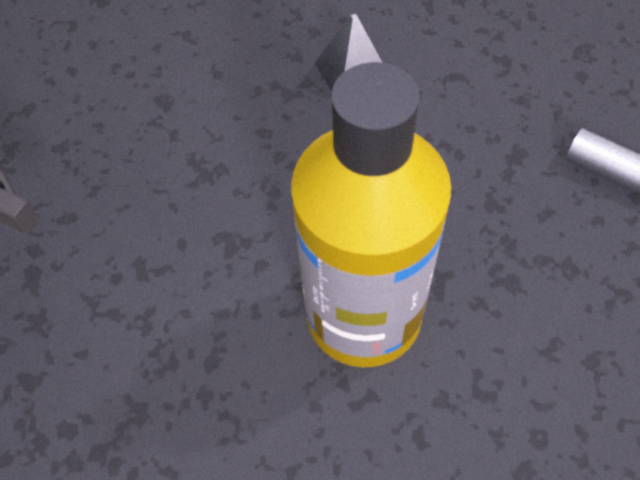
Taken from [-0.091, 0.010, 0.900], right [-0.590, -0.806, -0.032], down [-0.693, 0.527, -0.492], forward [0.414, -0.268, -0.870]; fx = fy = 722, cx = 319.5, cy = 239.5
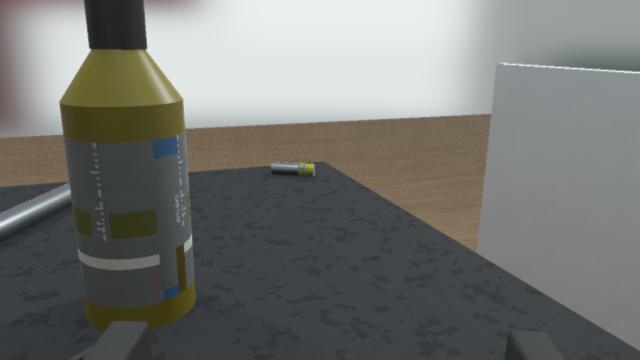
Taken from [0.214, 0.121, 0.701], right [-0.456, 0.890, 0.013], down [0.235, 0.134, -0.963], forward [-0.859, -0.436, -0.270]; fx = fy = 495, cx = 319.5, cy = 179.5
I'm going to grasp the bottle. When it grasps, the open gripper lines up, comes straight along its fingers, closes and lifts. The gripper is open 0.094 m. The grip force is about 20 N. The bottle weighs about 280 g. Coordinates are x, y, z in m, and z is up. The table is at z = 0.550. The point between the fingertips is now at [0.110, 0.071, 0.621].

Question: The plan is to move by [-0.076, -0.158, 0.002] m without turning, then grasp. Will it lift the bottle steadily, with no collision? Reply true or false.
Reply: true

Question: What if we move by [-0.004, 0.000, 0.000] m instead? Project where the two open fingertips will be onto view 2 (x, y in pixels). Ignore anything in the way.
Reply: [161, 343] and [504, 352]
